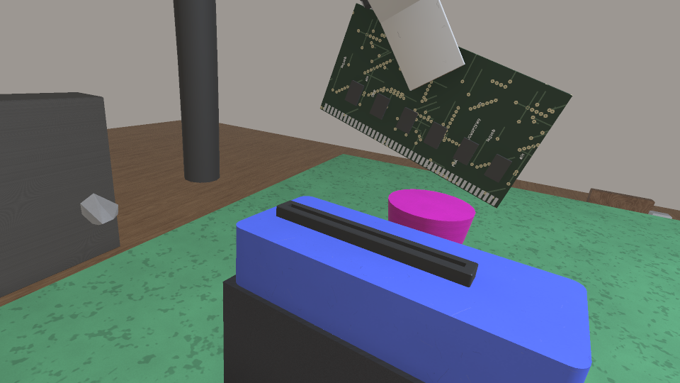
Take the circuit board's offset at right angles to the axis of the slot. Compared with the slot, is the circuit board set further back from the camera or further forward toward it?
Further back

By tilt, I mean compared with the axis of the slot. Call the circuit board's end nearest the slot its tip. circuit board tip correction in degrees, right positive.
16

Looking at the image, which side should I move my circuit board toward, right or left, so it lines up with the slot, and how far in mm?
Left, 10.6 mm

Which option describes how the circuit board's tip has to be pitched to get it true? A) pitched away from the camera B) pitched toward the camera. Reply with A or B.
B

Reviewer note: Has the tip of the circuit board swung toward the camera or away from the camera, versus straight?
The tip has swung 7° away from the camera.
